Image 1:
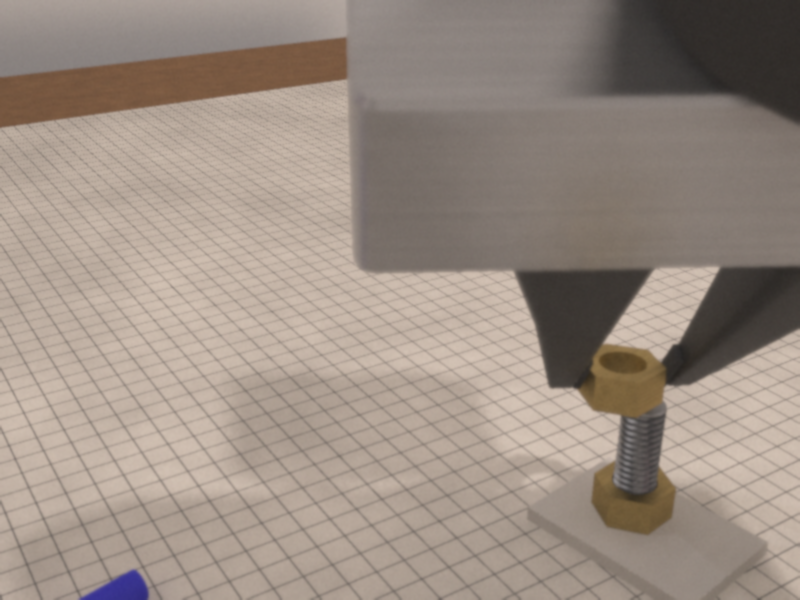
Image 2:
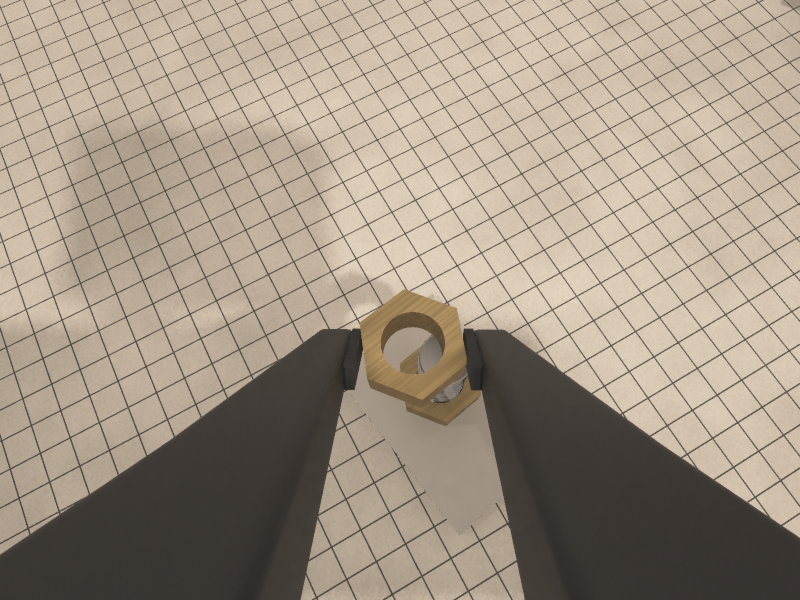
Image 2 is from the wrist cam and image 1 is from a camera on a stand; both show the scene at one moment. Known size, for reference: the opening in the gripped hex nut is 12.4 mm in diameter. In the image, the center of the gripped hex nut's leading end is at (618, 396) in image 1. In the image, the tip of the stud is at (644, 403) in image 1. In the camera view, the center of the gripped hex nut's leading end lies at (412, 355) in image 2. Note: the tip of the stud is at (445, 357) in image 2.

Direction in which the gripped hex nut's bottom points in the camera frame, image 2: [0.02, 0.34, 0.94]
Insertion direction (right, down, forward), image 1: [0.00, 0.90, 0.43]
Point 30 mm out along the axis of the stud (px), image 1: (657, 300)
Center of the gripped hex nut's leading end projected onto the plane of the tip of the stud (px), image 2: (412, 357)

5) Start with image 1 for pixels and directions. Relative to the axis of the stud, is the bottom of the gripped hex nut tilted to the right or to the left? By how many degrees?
0 deg
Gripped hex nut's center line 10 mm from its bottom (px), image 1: (622, 363)
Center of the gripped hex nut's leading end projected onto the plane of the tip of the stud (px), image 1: (618, 403)

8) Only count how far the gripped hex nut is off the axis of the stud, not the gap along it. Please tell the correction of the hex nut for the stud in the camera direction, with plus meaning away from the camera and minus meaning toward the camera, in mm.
+2.2 mm

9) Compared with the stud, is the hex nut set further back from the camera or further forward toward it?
Further forward

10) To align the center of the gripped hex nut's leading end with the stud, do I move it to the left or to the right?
Right

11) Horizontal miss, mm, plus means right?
-6.7 mm
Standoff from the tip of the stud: 2.1 mm
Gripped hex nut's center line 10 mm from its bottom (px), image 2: (412, 342)
